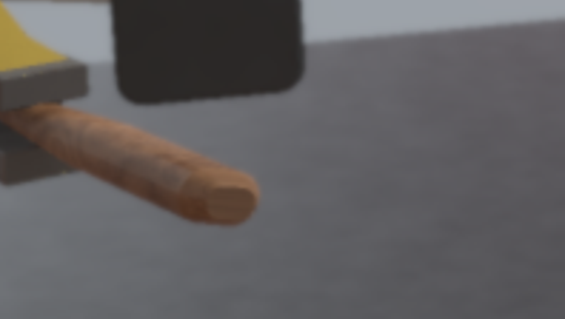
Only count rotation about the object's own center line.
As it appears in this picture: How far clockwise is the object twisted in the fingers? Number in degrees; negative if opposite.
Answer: +18
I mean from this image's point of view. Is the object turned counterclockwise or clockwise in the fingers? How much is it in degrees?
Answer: Clockwise, 18°
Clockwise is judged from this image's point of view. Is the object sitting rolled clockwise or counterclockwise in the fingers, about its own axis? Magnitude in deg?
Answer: Clockwise, 18°
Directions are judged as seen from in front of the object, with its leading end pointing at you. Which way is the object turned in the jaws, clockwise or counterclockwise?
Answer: Clockwise
